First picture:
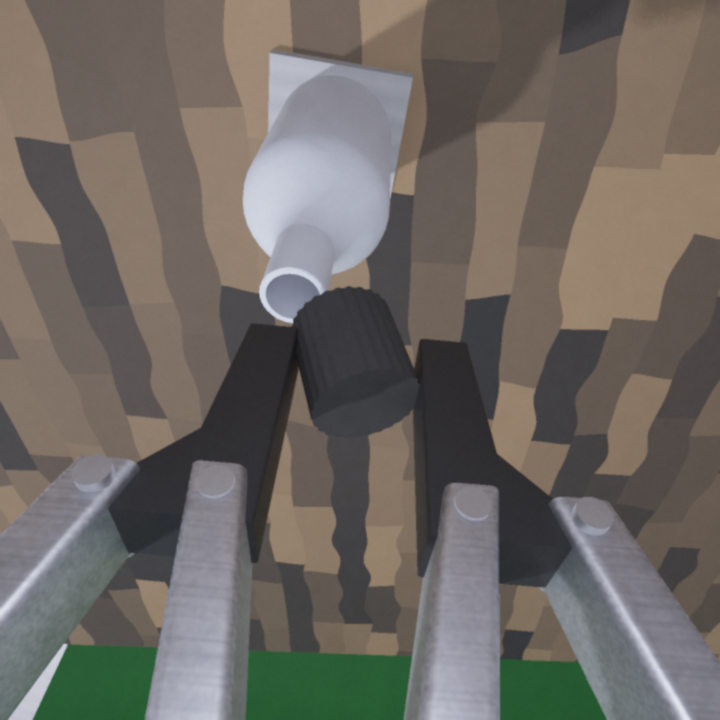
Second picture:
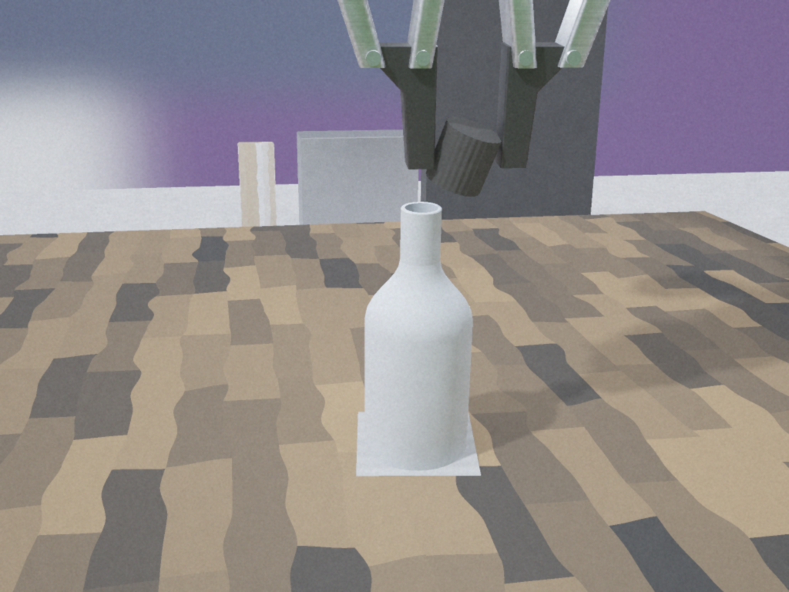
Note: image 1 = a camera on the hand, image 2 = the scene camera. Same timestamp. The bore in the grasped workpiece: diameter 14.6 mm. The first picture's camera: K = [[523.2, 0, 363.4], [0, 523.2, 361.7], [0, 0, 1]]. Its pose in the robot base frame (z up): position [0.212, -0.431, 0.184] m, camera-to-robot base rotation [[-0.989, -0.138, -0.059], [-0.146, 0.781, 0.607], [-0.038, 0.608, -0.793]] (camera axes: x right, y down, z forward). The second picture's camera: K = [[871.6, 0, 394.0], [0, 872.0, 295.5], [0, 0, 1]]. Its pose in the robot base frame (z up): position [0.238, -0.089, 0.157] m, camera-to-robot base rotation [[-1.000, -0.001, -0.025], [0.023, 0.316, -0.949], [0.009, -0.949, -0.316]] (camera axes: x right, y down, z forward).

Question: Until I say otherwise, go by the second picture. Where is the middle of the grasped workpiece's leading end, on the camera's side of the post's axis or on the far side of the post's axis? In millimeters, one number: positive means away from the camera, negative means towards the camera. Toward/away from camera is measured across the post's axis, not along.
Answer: 2.1
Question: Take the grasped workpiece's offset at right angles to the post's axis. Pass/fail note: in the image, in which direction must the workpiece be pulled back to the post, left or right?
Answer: Left
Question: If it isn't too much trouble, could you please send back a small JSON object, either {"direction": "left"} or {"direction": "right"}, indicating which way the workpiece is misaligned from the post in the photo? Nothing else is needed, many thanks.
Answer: {"direction": "right"}
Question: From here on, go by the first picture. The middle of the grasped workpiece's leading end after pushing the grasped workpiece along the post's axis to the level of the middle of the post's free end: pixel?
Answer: [344, 299]
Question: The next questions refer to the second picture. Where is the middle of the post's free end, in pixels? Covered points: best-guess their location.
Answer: [421, 207]
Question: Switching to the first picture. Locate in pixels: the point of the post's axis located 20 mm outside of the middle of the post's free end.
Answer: [275, 363]
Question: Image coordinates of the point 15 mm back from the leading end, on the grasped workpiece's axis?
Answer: [360, 386]
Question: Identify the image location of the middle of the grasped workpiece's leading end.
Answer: [341, 324]
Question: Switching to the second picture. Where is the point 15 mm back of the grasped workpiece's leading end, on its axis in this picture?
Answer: [469, 141]
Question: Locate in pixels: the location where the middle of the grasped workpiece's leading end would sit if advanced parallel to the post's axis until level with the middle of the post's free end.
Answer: [451, 206]
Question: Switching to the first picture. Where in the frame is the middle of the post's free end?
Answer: [293, 297]
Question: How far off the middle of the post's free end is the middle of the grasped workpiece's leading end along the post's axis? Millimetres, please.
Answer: 8.3 mm
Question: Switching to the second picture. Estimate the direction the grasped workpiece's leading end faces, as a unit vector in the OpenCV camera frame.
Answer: [-0.33, 0.83, 0.45]
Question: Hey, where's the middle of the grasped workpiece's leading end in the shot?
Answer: [452, 182]
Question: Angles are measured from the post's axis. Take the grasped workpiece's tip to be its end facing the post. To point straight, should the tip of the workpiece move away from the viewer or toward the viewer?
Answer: toward
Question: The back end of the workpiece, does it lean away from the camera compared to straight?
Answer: No
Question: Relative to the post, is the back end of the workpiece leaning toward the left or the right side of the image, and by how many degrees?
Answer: Toward the right side, 19 degrees
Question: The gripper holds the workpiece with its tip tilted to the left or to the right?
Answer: The tip is tilted to the left.
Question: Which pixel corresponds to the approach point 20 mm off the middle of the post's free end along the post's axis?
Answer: [422, 148]
